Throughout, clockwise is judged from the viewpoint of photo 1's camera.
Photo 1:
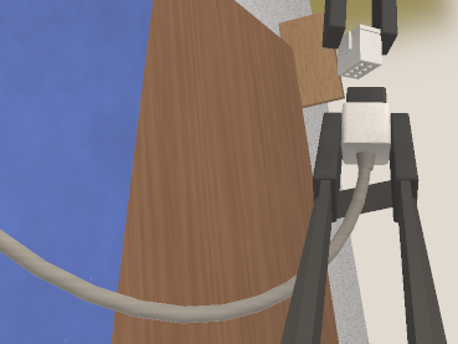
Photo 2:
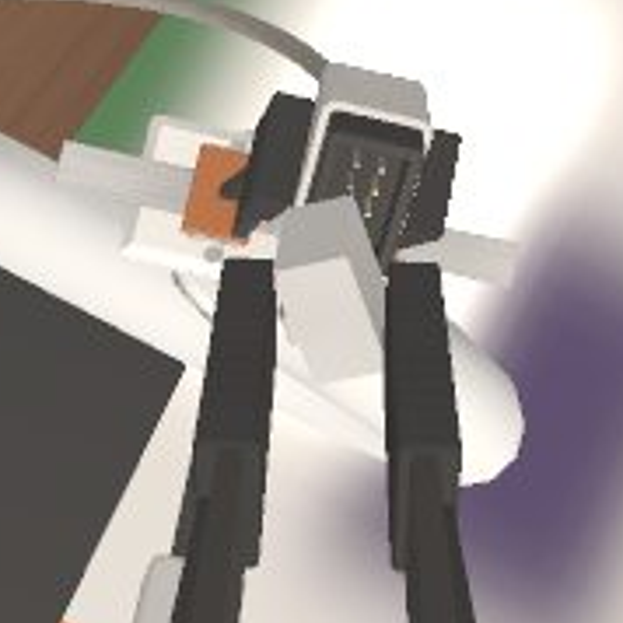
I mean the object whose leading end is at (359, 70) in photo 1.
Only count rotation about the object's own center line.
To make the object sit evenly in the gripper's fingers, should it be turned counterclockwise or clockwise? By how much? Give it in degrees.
Counterclockwise, 18°
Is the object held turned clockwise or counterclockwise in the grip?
Clockwise
